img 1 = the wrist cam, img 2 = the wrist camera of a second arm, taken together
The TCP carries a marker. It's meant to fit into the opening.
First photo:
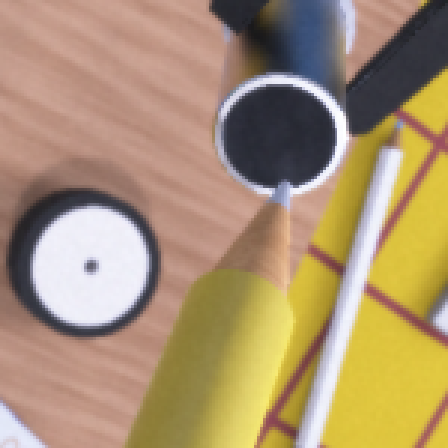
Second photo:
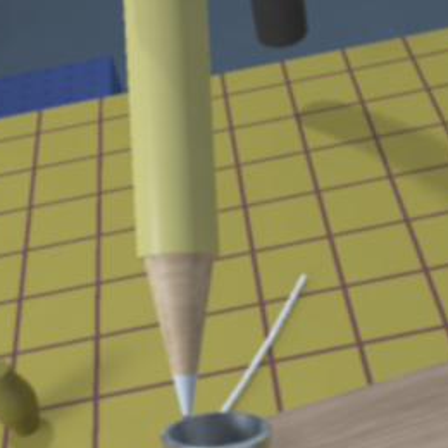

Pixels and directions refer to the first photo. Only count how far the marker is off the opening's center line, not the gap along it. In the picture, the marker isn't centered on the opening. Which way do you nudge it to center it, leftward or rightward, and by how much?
Leftward, 1 mm

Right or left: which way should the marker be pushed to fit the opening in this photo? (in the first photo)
It should be pushed to the left.

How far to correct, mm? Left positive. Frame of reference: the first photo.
1 mm

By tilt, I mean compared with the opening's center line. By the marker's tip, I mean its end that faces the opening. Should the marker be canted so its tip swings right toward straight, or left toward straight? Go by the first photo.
Left

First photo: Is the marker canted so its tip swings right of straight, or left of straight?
Right

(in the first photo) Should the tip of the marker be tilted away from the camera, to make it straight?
Yes

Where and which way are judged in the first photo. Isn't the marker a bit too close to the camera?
No
